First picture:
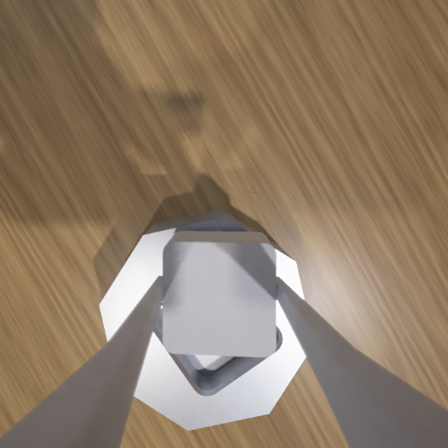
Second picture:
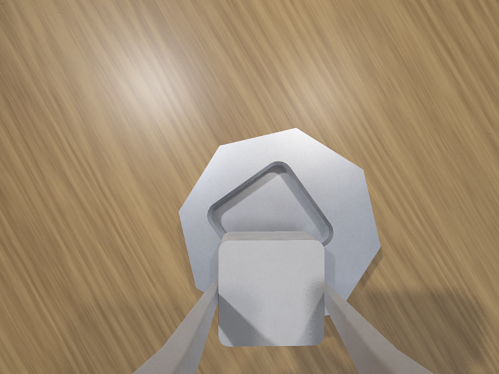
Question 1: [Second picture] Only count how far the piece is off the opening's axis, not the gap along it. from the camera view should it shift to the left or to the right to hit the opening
to the right
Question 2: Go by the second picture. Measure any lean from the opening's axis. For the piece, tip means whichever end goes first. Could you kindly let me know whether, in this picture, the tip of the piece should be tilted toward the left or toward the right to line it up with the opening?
The tip should be tilted toward the right.
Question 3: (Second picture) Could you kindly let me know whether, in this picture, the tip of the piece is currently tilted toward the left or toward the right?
The tip is tilted toward the left.
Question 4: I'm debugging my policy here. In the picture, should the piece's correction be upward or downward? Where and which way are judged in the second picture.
Upward
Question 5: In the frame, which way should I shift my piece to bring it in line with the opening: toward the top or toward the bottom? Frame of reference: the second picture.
top
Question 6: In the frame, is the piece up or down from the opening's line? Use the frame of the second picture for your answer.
It's down from the line in the frame.
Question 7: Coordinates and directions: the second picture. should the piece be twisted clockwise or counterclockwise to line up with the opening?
counterclockwise
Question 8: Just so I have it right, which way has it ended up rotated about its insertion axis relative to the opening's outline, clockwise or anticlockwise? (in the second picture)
Clockwise
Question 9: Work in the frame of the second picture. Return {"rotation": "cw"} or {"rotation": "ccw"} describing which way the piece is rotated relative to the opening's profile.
{"rotation": "cw"}
